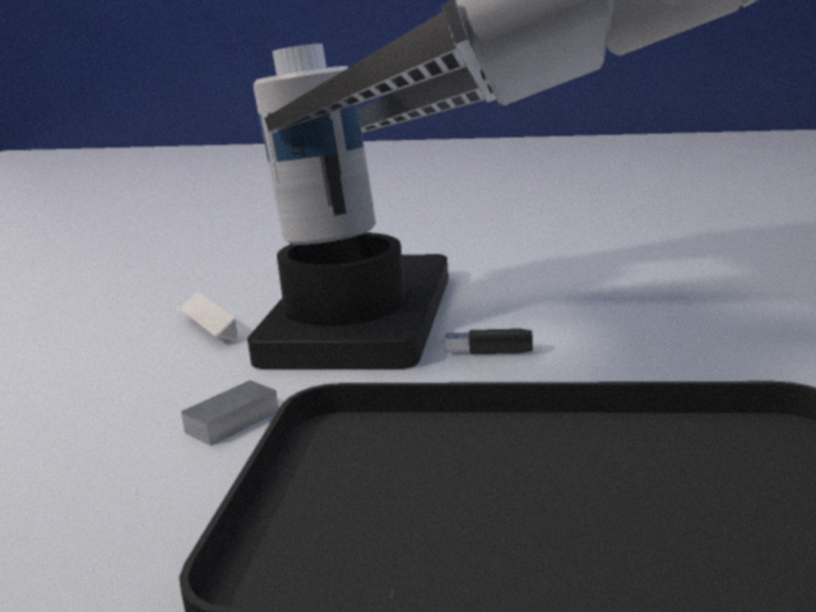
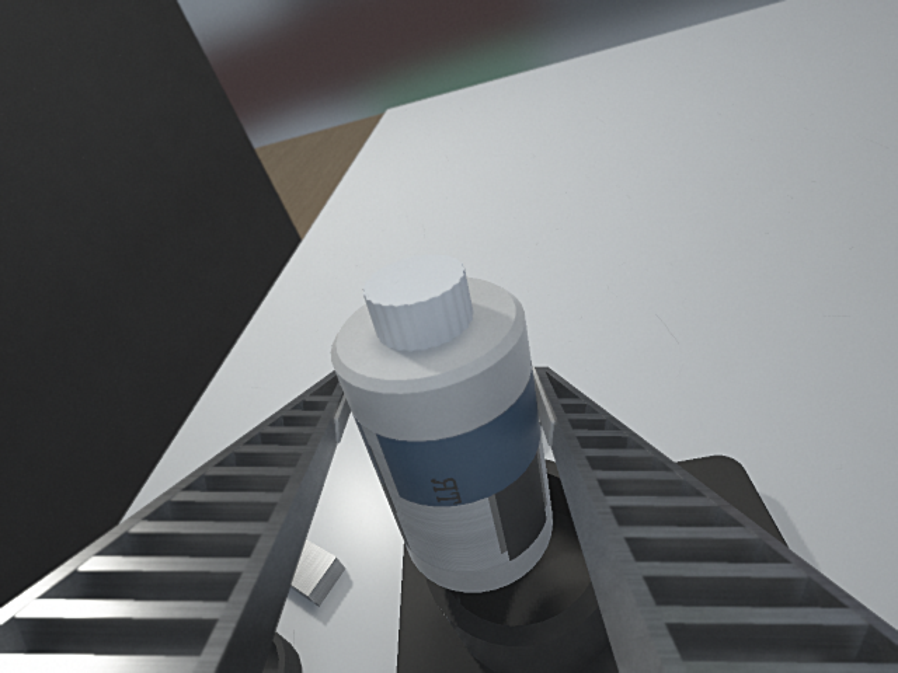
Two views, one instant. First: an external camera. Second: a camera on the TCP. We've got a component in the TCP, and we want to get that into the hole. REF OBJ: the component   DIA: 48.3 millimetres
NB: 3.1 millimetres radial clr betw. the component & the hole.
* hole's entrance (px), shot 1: x=338, y=248
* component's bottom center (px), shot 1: x=330, y=234
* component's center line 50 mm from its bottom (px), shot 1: x=312, y=135
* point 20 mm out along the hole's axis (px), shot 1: x=335, y=211
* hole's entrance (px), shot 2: x=515, y=538
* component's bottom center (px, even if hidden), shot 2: x=478, y=523
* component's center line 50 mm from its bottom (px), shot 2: x=448, y=411
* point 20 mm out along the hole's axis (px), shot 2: x=503, y=505
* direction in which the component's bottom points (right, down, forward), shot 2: [0.20, 0.82, 0.54]
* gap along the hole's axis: 11 mm
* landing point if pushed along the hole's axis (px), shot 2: x=485, y=540
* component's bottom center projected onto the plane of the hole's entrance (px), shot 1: x=332, y=254
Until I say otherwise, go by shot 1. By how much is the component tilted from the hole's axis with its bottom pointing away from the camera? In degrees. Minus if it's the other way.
-6
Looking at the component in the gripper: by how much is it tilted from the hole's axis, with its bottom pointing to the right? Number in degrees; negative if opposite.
4
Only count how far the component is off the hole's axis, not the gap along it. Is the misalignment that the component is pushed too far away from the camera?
No
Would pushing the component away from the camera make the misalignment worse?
No
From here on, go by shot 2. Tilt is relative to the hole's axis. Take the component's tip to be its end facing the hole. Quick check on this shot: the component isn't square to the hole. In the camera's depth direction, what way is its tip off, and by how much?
Toward the camera, 4°
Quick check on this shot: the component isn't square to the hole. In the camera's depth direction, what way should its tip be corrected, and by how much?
Away from the camera, 4°
